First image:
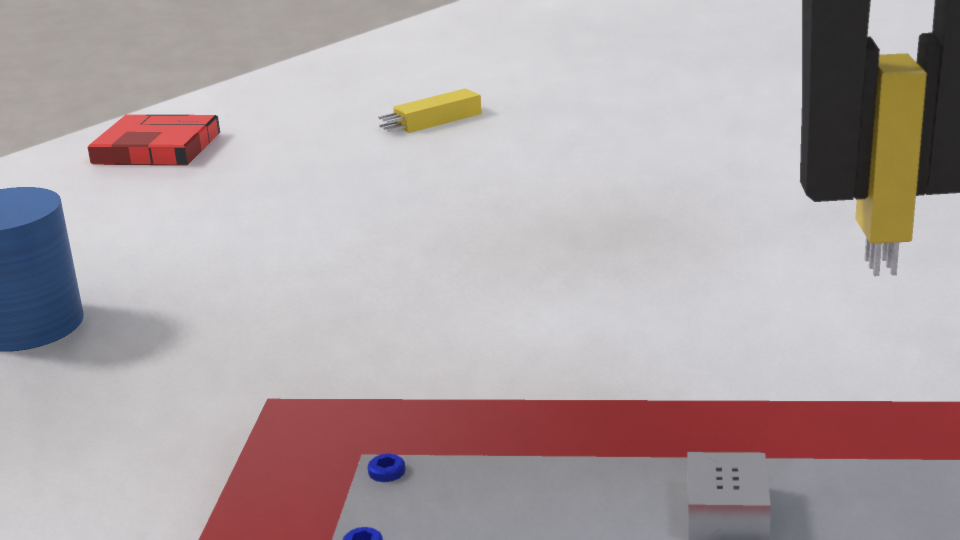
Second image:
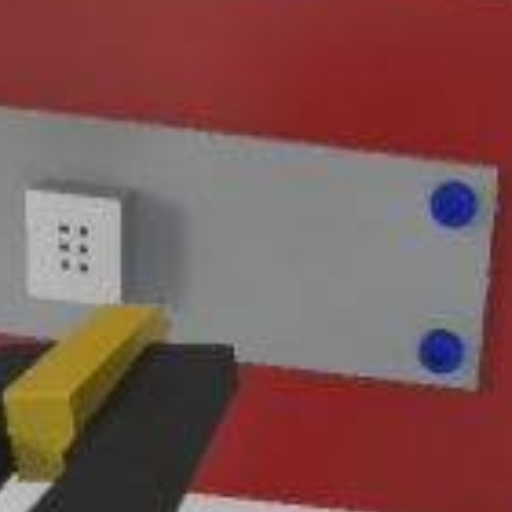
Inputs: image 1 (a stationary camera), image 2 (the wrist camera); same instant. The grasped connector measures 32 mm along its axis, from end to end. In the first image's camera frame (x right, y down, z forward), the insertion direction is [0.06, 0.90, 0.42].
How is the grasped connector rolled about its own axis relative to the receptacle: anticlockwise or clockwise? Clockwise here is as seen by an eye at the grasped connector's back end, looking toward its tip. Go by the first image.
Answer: Anticlockwise

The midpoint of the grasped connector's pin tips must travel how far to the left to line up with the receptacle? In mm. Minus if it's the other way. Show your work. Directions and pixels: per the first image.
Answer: Tip at (880, 267), receptacle at (727, 477)
Gap along the axis ≈ 34.7 mm
Pushed straight in, it lands at (868, 465)
Its miss has a component of 140.8 px to the right
Scale that way ≈ 6.48 px/mm
Offset = 140.8 / 6.48 = 21.7 mm
Final answer: 21.7

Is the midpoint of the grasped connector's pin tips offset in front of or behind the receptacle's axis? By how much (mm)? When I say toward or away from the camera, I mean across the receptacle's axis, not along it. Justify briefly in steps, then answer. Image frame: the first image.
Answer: The first image: tip at (880, 267), receptacle at (727, 477)
The second image: tip at (155, 323), receptacle at (73, 249)
Let g be the gap along the axis, d the offset away from the first image's camera, and s the offset to the right in the first image
s ≈ 21.7 mm
In the first image it looks 31.7 mm out along the axis: 0.84 g + 0.55 d - 0.03 s = 31.7
In the second image it looks -1.7 mm out along the axis: 0.45 g - 0.64 d - 0.62 s = -1.7
Solving: g = 34.6 mm, d = 6.0 mm
Final answer: 6.0 mm behind

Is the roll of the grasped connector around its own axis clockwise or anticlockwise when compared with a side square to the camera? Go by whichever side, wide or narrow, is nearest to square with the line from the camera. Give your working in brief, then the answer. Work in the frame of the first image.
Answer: Across its tip, its midline runs from (869, 267) to (891, 266)
Square to the camera, that would run from (868, 266) to (891, 268)
So it's rolled about 16° anticlockwise
Final answer: Anticlockwise
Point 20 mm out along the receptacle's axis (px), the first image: (728, 367)
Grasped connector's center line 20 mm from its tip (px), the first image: (889, 140)
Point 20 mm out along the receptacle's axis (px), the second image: (9, 293)
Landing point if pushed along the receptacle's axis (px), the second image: (240, 241)

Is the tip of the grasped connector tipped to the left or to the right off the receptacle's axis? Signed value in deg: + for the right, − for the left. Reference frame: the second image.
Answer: -1
